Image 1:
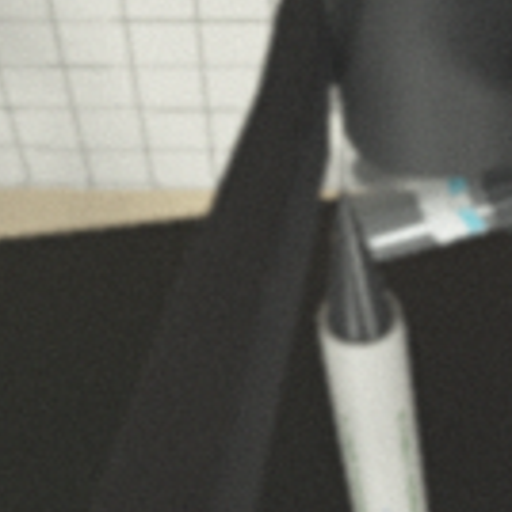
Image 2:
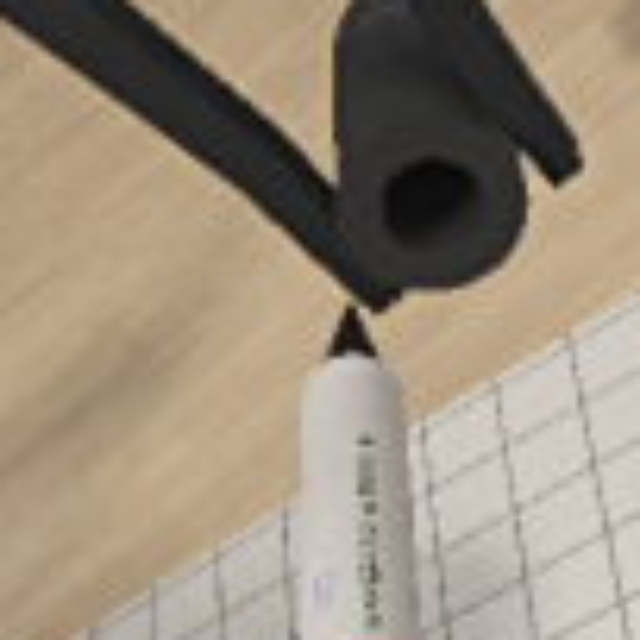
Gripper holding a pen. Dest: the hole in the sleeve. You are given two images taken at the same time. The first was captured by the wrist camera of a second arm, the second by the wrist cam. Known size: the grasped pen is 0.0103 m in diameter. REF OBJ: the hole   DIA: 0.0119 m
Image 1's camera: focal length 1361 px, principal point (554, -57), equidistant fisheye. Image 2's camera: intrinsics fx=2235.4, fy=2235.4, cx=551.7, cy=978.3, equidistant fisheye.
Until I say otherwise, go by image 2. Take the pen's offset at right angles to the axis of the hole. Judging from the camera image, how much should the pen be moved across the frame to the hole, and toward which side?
10 mm toward the right
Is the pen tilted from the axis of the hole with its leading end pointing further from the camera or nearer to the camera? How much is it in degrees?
0°
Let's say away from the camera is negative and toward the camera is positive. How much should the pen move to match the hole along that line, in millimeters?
+6 mm
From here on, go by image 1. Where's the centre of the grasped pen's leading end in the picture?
(342, 193)
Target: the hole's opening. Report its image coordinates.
(438, 111)
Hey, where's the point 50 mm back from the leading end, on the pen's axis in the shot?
(378, 438)
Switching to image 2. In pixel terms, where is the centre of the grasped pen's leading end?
(350, 305)
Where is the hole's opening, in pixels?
(432, 206)
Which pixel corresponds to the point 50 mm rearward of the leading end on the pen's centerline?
(358, 544)
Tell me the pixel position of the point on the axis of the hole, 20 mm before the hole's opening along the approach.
(440, 280)
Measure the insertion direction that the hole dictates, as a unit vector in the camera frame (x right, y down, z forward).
[-0.09, -0.68, 0.73]
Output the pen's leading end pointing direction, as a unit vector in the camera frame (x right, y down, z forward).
[-0.09, -0.68, 0.73]
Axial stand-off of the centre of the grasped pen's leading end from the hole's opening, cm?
1.1 cm
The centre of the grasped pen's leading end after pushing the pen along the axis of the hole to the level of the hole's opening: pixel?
(349, 263)
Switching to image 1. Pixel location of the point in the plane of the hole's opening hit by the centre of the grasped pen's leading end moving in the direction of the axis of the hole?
(332, 120)
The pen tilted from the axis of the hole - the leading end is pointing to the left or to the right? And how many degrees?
0°
